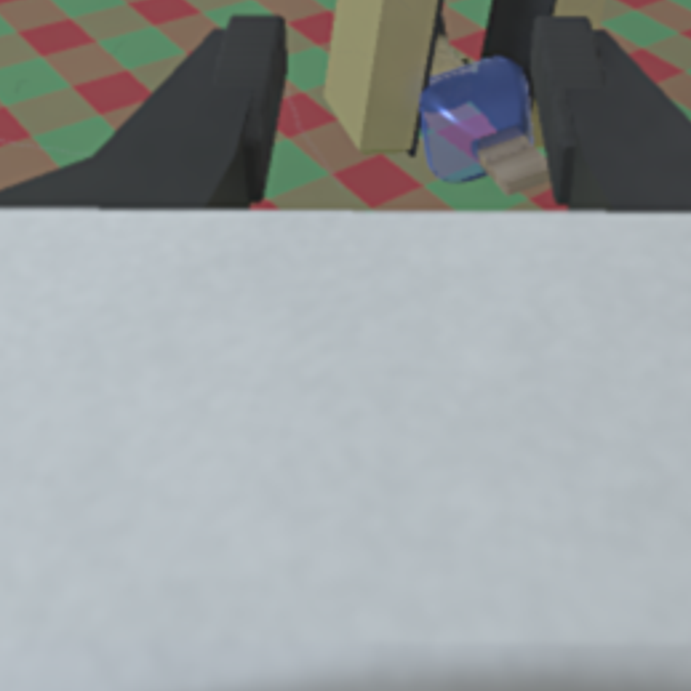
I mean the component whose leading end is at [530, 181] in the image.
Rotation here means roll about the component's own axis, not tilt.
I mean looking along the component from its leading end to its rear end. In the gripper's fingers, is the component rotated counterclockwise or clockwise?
Counterclockwise

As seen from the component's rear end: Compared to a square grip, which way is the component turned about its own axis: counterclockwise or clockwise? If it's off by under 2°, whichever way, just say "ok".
Clockwise

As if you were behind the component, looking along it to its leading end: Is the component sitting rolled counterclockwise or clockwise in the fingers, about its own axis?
Clockwise
